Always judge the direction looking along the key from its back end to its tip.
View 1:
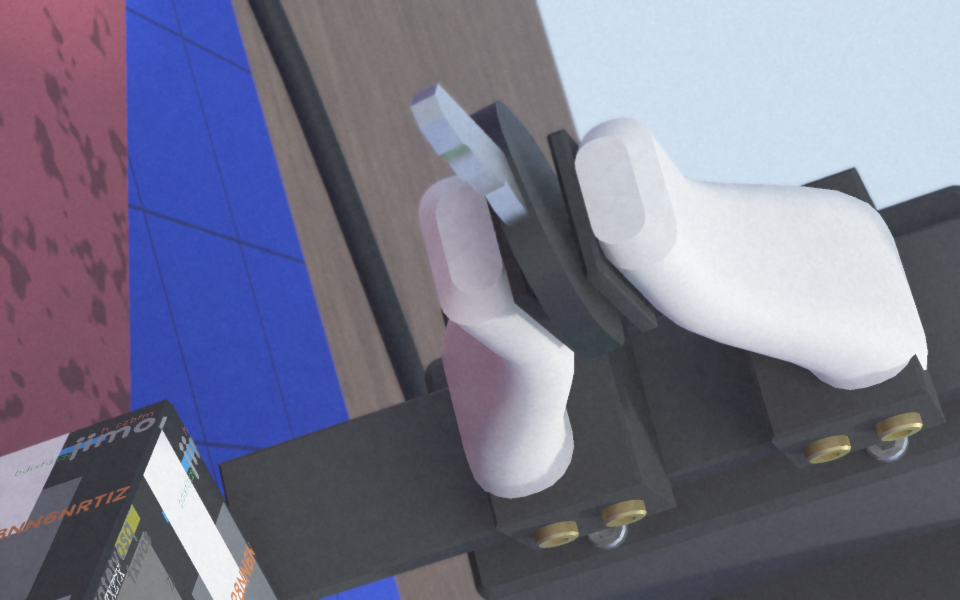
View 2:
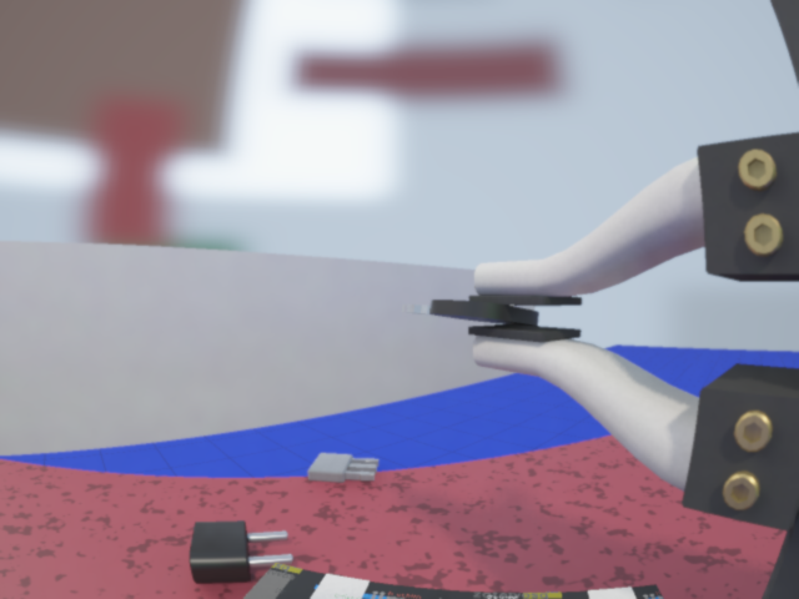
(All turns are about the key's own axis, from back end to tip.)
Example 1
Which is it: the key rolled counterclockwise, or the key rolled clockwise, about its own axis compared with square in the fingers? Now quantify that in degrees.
Clockwise, 8°

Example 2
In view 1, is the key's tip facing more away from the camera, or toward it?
Toward
